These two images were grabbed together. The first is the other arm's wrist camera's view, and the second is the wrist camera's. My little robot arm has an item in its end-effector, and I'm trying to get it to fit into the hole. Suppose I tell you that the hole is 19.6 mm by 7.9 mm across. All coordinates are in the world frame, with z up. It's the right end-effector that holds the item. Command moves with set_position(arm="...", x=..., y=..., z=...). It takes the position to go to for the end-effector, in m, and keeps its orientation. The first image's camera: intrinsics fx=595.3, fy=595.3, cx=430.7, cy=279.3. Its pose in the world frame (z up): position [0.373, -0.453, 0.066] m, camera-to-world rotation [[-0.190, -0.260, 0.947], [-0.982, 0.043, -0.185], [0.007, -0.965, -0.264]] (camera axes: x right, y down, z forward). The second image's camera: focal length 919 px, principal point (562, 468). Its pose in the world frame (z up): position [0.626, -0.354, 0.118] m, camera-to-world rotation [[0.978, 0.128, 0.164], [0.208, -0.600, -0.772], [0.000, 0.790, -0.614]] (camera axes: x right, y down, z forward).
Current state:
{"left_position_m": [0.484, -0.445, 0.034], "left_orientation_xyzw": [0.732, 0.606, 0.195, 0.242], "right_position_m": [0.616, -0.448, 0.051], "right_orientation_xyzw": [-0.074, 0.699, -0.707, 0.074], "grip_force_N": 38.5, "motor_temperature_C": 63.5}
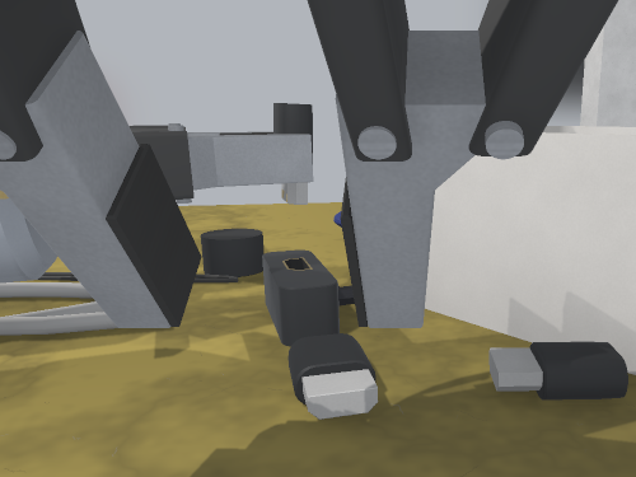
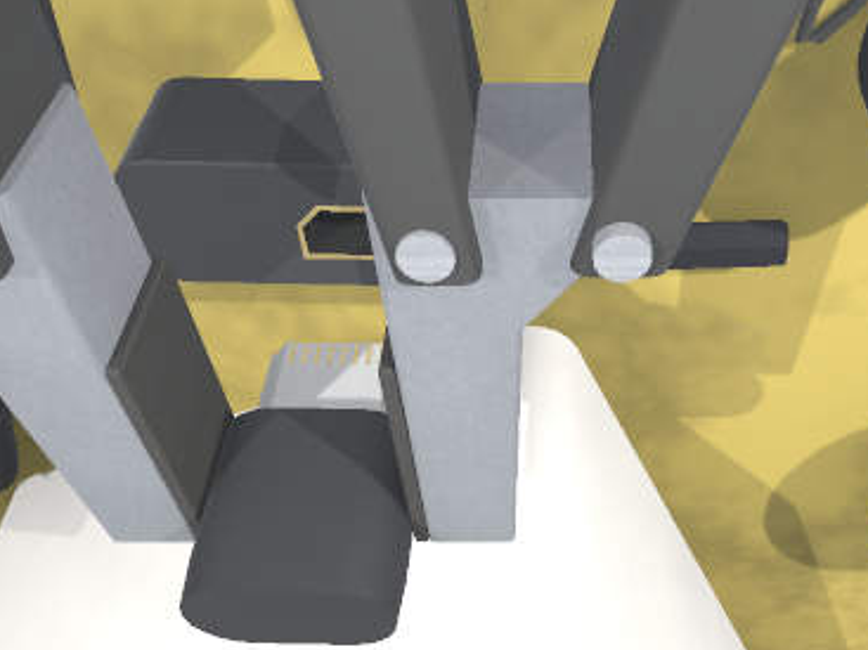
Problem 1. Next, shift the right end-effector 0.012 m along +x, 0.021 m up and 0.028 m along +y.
set_position(arm="right", x=0.628, y=-0.420, z=0.072)
